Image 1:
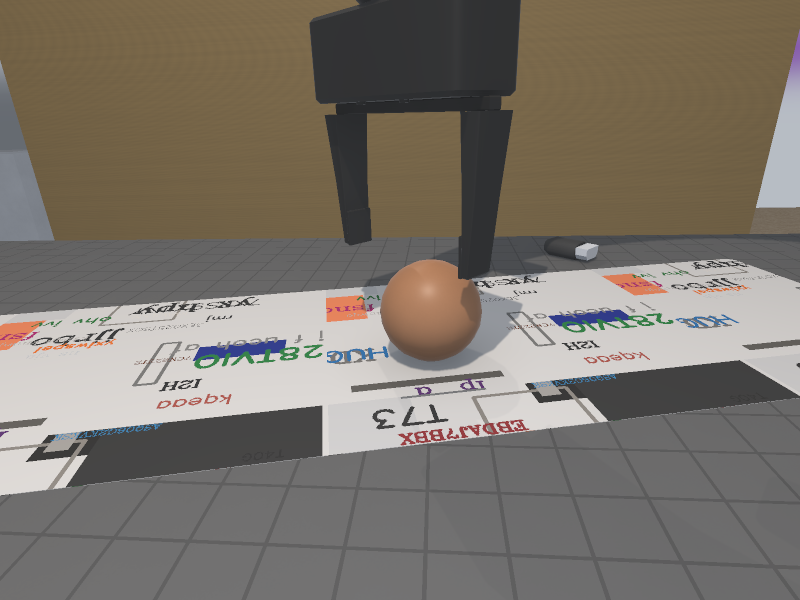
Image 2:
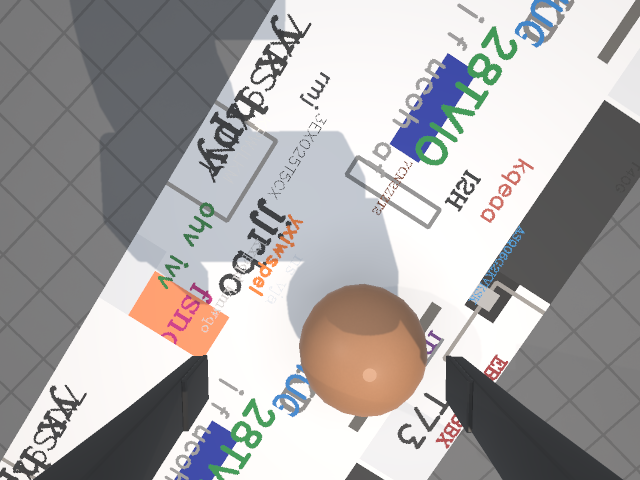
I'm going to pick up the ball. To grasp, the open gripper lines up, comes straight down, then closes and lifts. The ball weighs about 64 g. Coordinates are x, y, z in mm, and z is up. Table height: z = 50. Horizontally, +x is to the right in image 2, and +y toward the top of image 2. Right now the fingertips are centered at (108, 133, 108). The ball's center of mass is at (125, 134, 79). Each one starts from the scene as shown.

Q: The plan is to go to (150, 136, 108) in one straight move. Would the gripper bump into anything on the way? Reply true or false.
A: false

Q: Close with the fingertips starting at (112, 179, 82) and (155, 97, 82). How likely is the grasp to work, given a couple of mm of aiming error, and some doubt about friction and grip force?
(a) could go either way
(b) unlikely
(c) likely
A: c

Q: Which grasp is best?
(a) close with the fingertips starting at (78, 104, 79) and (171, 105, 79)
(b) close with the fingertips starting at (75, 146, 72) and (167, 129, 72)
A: (b)
